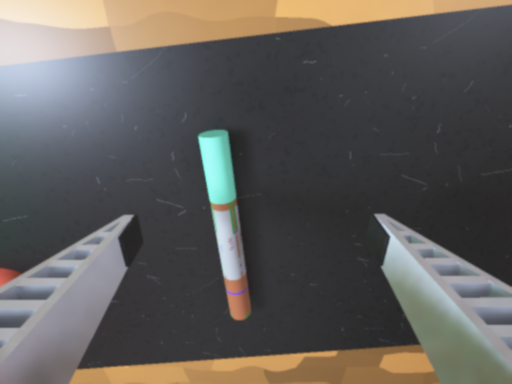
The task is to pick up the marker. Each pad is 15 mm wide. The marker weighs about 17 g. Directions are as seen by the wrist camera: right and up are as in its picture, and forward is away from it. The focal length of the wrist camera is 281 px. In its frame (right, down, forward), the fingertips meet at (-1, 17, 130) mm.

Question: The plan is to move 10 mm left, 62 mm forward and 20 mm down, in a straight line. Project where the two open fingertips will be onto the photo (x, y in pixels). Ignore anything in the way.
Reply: (163, 246) and (316, 245)

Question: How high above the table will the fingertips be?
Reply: 6 mm

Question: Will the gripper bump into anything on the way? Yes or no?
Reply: No
